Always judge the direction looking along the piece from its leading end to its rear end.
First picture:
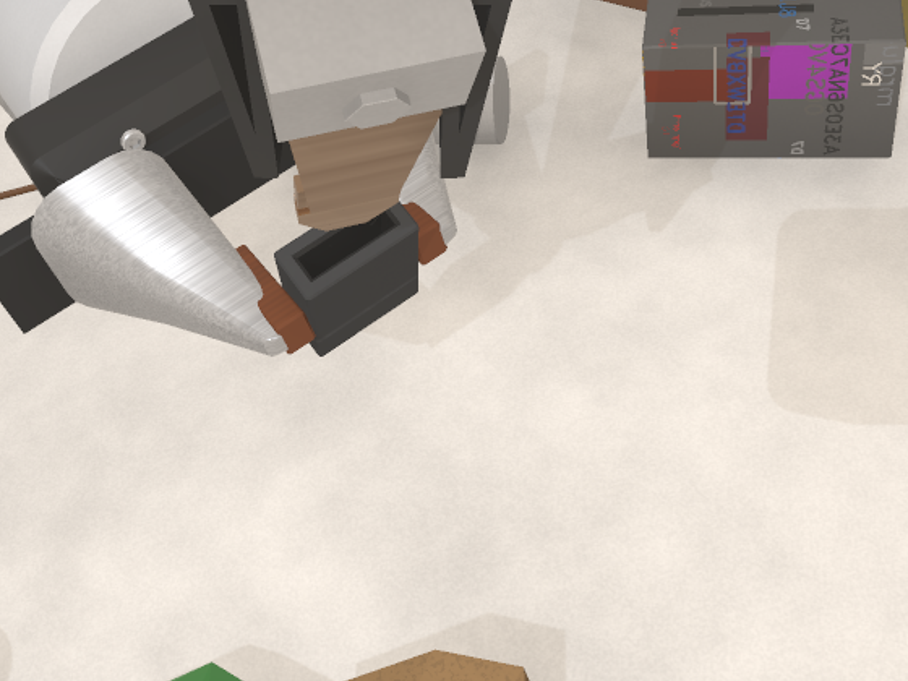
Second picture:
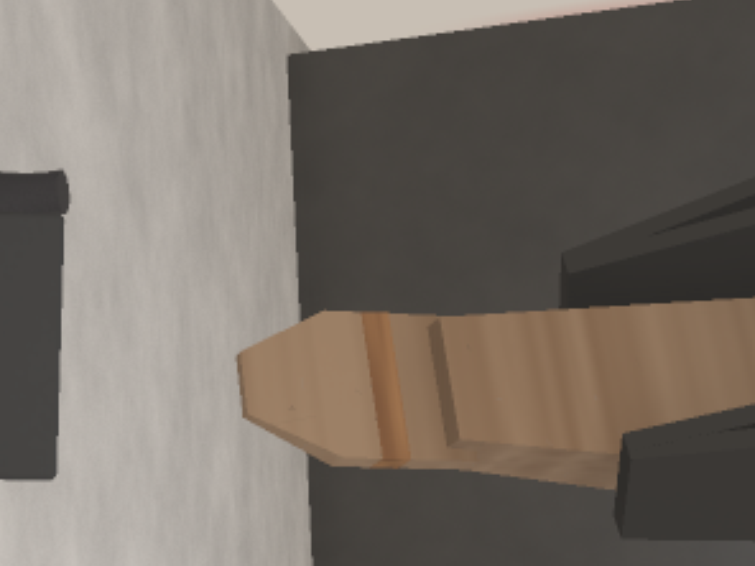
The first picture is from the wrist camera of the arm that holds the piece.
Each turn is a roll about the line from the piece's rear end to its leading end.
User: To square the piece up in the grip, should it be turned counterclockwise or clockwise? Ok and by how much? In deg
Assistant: Counterclockwise, 14 degrees

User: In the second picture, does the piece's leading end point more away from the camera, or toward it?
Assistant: Toward

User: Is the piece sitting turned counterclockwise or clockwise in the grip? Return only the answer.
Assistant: Clockwise
